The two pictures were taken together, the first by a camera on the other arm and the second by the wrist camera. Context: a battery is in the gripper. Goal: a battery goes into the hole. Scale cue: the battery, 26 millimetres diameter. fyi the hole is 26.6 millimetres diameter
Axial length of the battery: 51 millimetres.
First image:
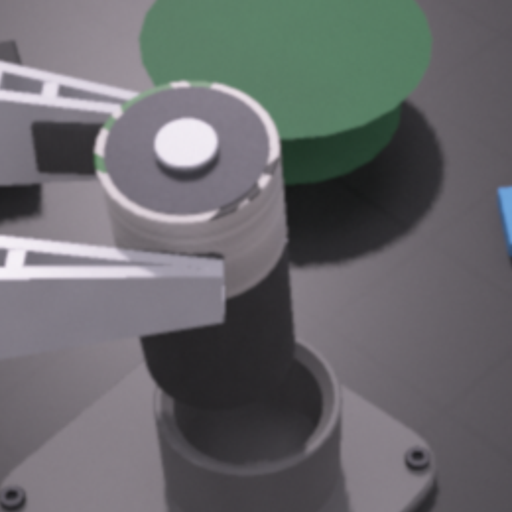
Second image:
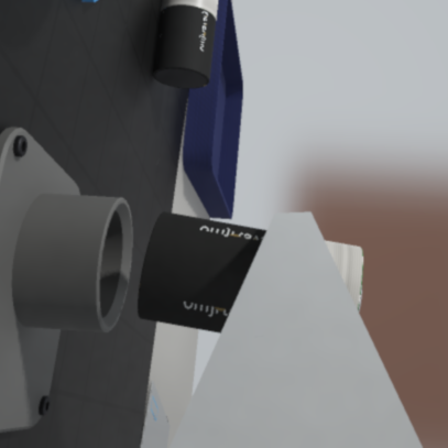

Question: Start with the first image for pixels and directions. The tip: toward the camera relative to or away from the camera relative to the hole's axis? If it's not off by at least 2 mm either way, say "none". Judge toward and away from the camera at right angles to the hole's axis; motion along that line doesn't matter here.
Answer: away

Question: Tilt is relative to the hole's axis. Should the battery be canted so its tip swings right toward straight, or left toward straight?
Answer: Left

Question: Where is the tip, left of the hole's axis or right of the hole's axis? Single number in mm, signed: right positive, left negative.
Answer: -4

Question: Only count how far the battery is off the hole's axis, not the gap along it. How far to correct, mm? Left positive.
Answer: -4 mm

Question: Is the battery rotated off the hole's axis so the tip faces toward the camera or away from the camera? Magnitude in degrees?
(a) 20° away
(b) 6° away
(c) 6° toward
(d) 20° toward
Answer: b

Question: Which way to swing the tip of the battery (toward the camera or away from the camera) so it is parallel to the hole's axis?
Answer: toward
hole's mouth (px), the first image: (247, 396)
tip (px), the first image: (219, 346)
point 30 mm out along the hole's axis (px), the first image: (240, 280)
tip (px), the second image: (151, 264)
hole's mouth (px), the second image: (117, 263)
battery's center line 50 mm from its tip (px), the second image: (353, 300)
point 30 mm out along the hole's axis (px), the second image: (235, 271)
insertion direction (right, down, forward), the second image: [-1.00, -0.06, 0.01]
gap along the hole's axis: 10 mm
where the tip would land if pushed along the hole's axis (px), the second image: (111, 261)
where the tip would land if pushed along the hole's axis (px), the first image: (222, 382)
